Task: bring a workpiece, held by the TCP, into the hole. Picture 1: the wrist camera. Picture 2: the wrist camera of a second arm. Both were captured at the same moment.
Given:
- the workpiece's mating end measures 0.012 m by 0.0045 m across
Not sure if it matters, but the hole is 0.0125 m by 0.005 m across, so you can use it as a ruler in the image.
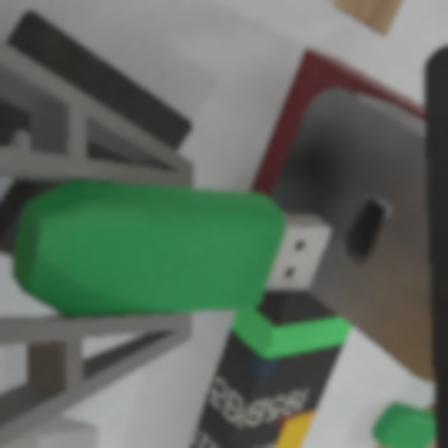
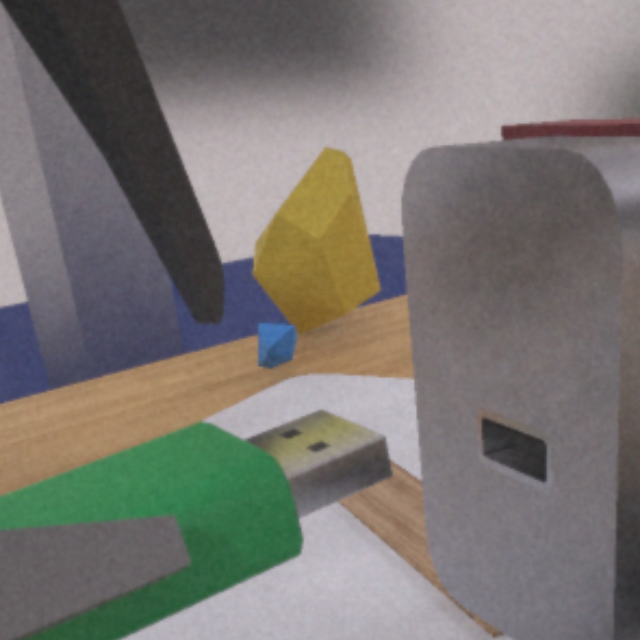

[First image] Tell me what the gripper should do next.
Swing the workpiece's tail end 8° towards the camera, pivoting on its leading end. Shift the workpiece 4.3 mm up in the image and 4.7 mm away from the camera. Then push it straight in.
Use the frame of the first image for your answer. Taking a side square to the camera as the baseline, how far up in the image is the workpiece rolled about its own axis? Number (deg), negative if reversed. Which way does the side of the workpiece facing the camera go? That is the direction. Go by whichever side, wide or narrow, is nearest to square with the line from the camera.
-30
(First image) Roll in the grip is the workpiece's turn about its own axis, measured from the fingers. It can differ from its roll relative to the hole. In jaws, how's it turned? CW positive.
+30°
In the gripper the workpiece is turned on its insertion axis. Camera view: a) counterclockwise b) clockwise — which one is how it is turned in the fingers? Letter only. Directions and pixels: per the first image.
b
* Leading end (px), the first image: (312,252)
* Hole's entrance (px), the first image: (365,231)
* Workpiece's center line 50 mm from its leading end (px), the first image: (26,247)
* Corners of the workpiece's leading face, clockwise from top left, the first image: (317,215), (332,228), (308,289), (293,275)
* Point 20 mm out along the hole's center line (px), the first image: (296,227)
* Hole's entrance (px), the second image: (513,449)
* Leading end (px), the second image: (357,441)
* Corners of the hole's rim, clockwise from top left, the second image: (481,416), (546,441), (547,484), (483,456)
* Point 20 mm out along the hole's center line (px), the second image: (361,491)
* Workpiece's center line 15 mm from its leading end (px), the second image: (225,496)
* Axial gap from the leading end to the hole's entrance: 20.7 mm
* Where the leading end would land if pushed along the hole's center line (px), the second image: (520,399)
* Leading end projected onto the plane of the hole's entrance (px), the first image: (383,254)
